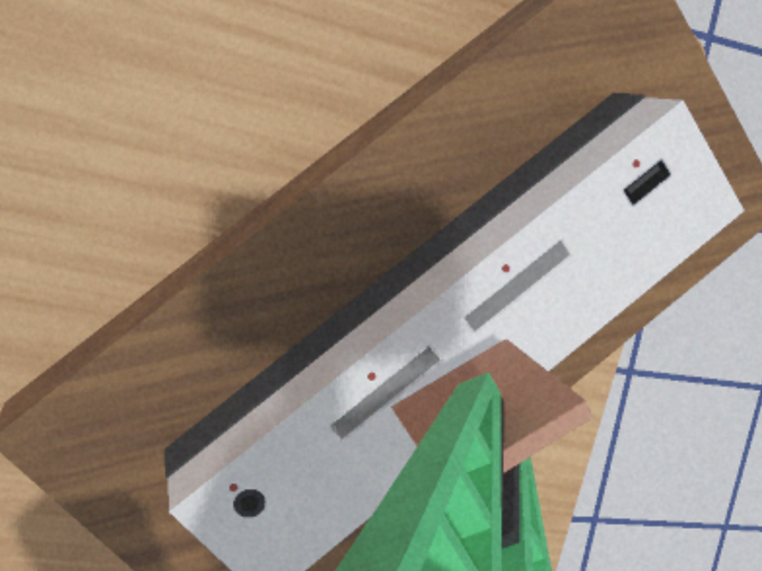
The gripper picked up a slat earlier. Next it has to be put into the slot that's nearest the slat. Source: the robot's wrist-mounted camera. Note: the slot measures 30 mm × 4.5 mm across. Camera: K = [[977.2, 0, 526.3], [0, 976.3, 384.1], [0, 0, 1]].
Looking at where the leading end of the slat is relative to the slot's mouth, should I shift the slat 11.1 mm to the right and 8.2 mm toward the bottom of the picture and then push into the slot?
Not yet. That move goes the wrong way. Turn the slat 9° anticlockwise, as seen from its tail end. Move the slat 11.1 mm to the left and 8.2 mm toward the bottom of the picture. Then push it straight in.
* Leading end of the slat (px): [452, 379]
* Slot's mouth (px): [386, 393]
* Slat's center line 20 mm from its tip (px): [480, 407]
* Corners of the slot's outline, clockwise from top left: [330, 426], [430, 346], [441, 360], [342, 440]
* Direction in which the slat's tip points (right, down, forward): [-0.34, -0.30, 0.89]
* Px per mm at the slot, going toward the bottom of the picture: 4.0
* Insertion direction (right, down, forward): [-0.34, -0.30, 0.89]
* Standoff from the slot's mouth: 19.4 mm
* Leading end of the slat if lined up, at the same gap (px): [404, 420]
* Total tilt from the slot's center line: 0°
